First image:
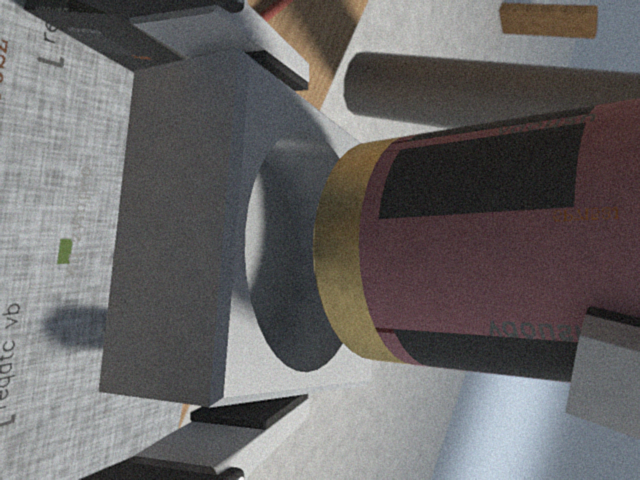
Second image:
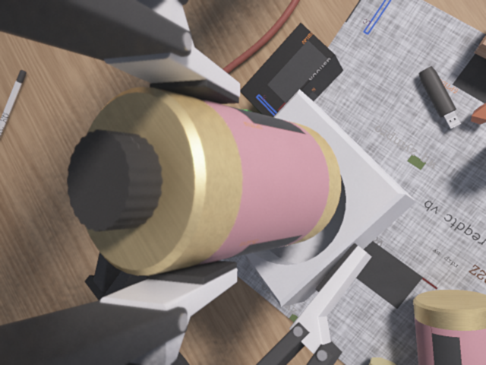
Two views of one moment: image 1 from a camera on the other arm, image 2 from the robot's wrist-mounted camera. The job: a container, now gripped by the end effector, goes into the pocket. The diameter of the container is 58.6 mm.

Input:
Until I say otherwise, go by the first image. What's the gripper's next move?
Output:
Tilt the container's tail end 10 degrees away from the camera, pivoting on its leading end. Move the container 10 mm towards the camera. Then guide it straight in.
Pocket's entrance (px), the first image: (314, 250)
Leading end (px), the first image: (374, 250)
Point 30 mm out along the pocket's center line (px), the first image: (422, 248)
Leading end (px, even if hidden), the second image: (286, 183)
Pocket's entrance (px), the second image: (285, 202)
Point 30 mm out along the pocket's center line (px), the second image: (258, 194)
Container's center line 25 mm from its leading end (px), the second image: (257, 182)
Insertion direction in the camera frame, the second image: [0.49, 0.15, 0.86]
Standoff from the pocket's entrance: 14 mm
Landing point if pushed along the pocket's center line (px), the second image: (296, 187)
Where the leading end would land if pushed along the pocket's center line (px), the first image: (330, 251)
